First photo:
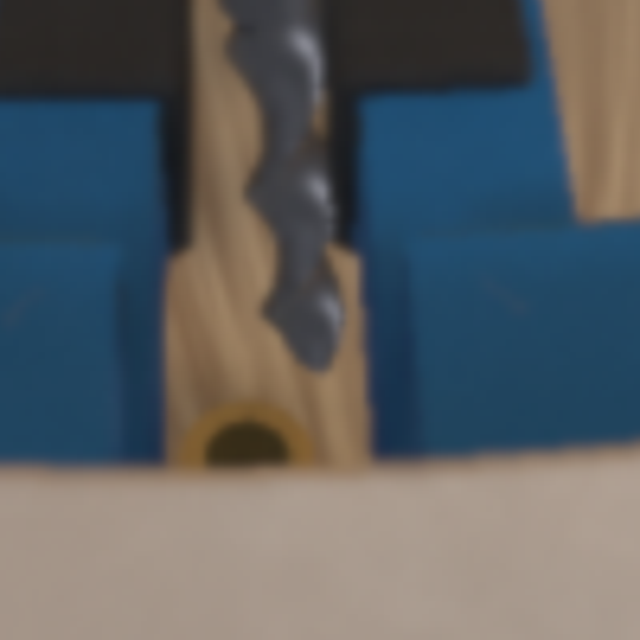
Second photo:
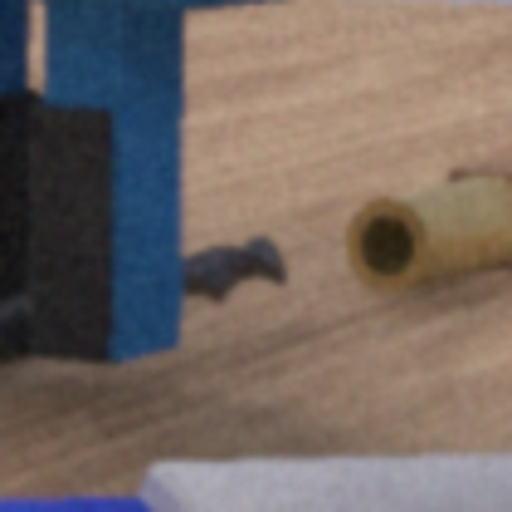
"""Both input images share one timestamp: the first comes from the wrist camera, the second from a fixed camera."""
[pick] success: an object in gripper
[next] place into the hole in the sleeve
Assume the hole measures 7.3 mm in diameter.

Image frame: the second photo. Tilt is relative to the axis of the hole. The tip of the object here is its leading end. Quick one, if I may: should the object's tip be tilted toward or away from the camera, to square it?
Toward
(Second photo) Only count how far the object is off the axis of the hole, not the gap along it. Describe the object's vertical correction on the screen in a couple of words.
Move it down
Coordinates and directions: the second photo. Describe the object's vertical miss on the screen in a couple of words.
Too far up
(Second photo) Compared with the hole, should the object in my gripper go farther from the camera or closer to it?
It should go closer to the camera.
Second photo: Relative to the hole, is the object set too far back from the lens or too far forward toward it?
Too far back from the lens, 5 mm.
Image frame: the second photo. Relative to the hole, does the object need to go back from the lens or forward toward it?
Forward toward the lens, 5 mm.
